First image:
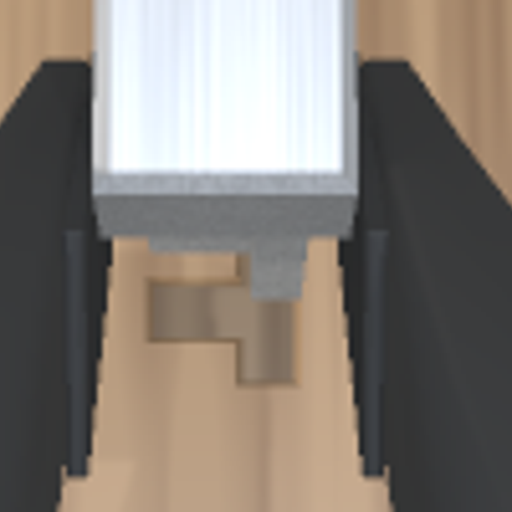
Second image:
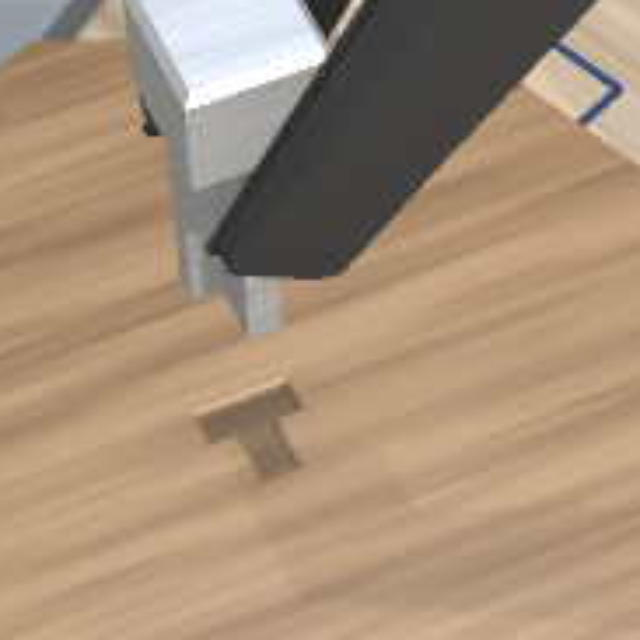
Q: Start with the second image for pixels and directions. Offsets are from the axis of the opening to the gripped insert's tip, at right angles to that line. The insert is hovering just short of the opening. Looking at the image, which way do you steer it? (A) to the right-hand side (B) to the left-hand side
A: A

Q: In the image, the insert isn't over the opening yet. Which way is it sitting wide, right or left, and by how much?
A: Left, 0.8 mm

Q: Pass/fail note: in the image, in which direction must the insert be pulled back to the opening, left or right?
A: Right
